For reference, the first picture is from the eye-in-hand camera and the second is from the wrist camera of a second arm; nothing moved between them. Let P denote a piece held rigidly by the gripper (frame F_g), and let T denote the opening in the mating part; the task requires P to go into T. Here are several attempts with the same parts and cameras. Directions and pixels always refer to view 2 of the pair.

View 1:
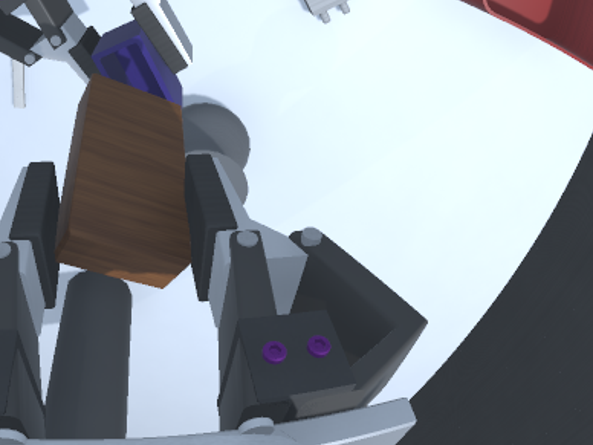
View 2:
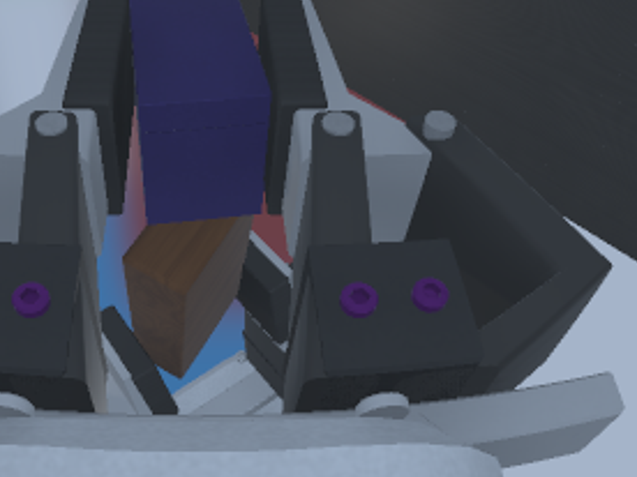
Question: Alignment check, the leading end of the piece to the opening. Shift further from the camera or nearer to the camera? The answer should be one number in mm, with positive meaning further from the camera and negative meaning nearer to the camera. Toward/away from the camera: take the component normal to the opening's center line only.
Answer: +2
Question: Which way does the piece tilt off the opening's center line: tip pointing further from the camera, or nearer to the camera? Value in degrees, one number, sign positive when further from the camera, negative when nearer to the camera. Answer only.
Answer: -11
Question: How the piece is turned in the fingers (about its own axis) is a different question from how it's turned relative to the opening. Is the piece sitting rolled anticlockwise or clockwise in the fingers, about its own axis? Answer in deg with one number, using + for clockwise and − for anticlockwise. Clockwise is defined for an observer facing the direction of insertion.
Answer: +25
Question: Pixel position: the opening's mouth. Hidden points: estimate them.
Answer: (191, 147)
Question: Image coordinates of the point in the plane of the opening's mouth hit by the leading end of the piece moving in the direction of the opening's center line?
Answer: (194, 155)
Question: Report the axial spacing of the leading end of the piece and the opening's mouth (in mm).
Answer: 19 mm

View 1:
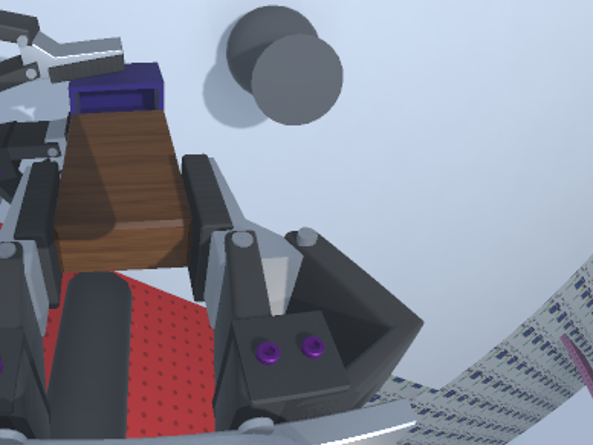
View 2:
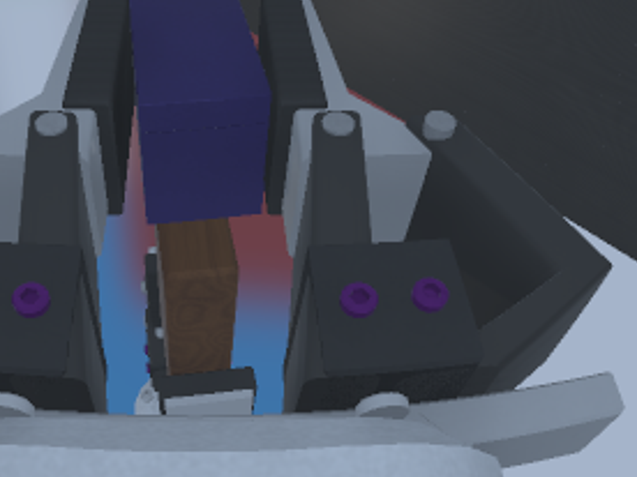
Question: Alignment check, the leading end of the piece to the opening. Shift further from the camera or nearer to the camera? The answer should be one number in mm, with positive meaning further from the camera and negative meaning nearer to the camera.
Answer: 0
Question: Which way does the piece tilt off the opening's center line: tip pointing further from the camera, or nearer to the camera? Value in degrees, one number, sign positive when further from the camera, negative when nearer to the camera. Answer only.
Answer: 0
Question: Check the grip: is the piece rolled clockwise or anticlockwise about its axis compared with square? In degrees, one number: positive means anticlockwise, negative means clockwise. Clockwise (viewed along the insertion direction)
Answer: 0
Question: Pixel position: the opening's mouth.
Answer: (191, 147)
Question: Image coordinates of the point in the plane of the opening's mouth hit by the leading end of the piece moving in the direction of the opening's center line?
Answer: (191, 147)
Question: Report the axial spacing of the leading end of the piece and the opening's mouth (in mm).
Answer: 21 mm

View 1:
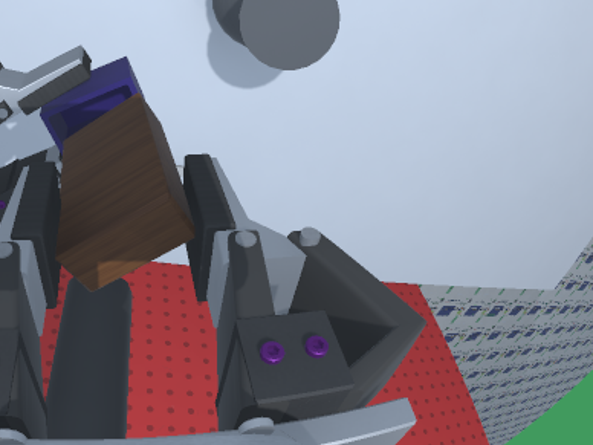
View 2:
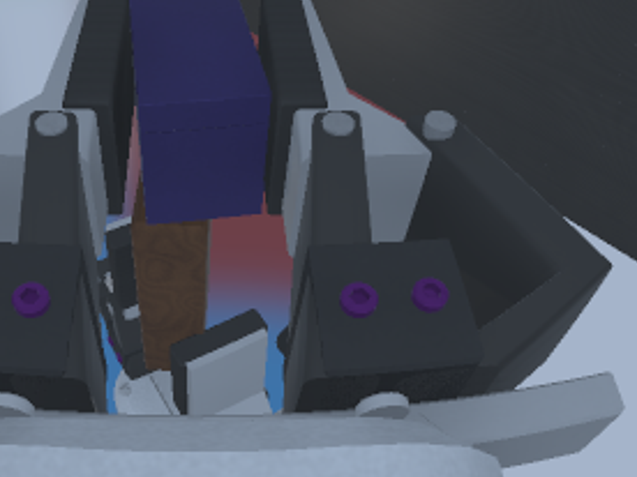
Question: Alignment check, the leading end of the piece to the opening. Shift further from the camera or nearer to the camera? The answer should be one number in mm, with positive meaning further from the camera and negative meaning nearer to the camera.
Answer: -5
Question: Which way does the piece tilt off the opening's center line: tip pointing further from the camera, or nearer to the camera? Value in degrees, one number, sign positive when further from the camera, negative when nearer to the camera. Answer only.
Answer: -2
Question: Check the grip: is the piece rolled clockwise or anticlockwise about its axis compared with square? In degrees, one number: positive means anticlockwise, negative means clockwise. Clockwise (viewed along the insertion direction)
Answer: +31
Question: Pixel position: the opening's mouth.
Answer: (191, 147)
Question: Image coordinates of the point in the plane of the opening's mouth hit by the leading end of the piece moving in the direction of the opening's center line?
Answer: (174, 130)
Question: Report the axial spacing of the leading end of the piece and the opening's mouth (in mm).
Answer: 12 mm

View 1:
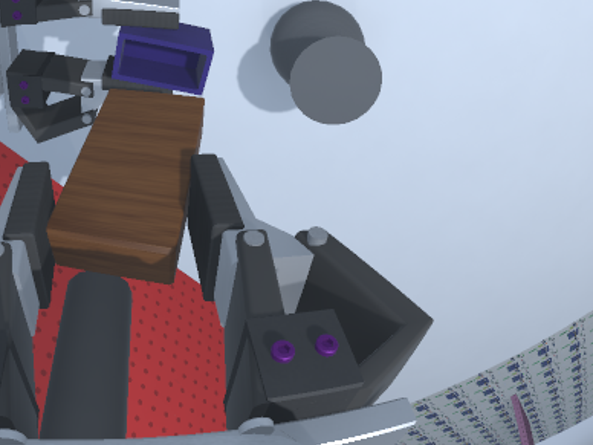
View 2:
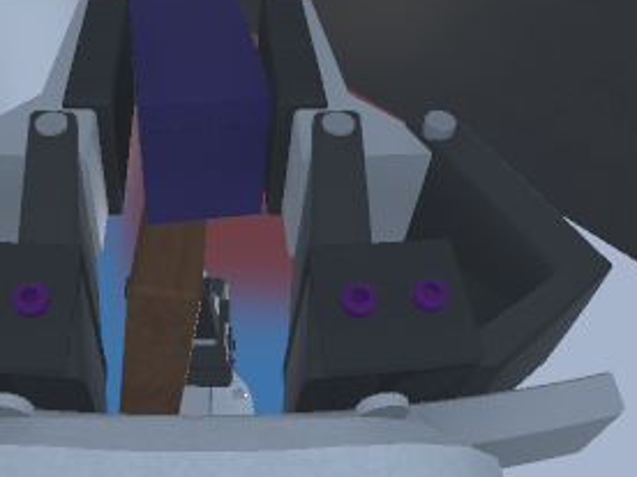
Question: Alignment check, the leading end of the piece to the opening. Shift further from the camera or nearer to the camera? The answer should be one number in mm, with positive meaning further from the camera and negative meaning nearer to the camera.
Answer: 0
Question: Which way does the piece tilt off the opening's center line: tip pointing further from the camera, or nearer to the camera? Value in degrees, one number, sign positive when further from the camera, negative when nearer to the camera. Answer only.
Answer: +8
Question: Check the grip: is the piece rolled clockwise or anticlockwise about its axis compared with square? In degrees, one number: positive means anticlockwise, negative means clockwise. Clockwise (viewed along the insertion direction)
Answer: +2
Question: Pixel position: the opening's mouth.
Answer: (191, 147)
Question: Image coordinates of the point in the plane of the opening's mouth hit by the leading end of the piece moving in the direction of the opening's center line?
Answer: (167, 149)
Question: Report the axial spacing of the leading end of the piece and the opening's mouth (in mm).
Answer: 30 mm

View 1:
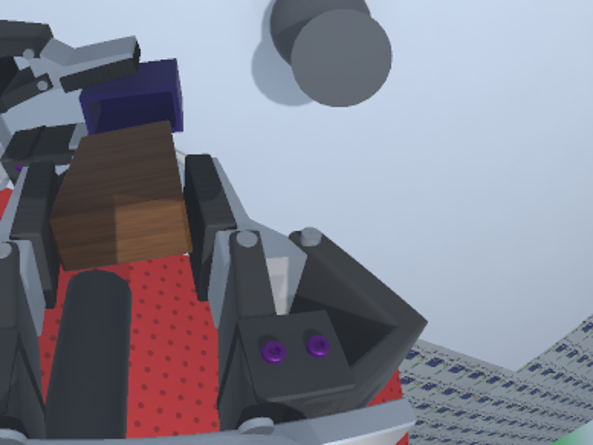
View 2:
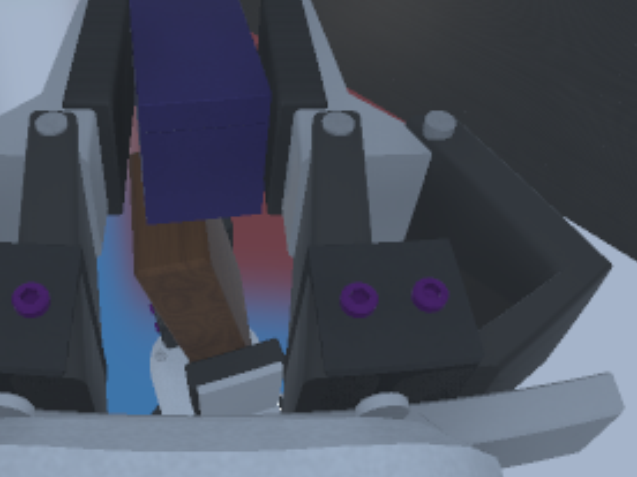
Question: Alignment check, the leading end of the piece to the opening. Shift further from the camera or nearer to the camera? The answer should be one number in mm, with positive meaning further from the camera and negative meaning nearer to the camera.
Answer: +1
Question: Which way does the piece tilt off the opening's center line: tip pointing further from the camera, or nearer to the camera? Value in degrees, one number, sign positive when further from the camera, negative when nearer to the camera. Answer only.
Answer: -7
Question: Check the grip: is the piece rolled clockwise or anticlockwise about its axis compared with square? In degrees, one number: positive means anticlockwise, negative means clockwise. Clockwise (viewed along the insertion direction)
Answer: +10
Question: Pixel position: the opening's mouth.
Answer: (191, 147)
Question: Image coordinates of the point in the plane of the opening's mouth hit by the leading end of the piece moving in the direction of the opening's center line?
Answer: (163, 152)
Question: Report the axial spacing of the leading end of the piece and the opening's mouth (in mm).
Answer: 15 mm

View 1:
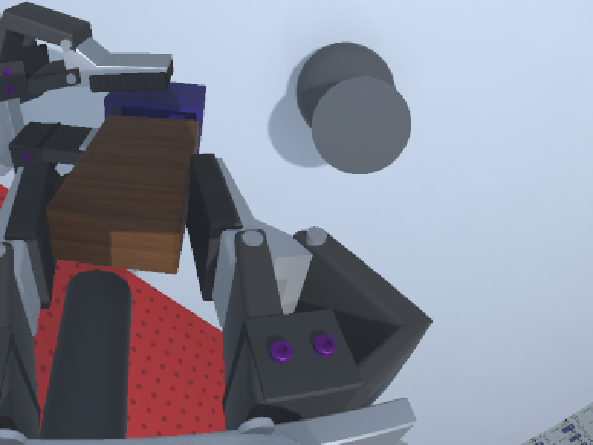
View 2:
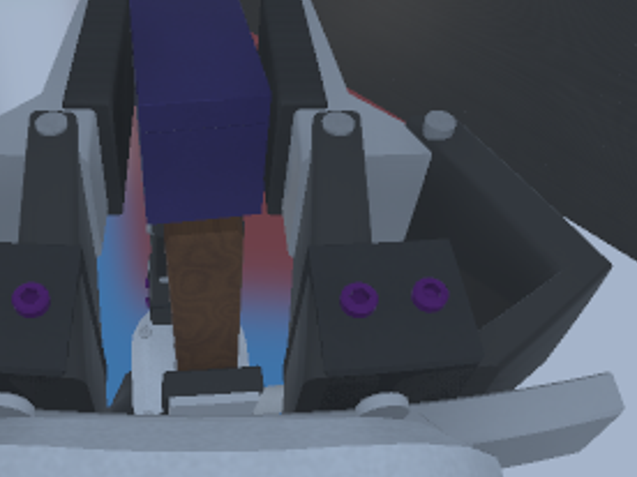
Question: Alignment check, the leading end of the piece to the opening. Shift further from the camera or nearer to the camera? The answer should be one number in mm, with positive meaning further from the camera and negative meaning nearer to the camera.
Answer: -2
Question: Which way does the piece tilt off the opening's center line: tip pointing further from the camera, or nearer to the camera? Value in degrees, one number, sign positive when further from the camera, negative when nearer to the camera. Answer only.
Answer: 0
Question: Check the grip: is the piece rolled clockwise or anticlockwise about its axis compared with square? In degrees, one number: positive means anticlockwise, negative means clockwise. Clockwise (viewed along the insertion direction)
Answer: -1
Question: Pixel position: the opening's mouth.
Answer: (191, 147)
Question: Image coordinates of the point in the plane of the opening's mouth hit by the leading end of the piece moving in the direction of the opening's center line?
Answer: (197, 140)
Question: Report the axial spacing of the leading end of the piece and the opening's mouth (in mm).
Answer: 11 mm
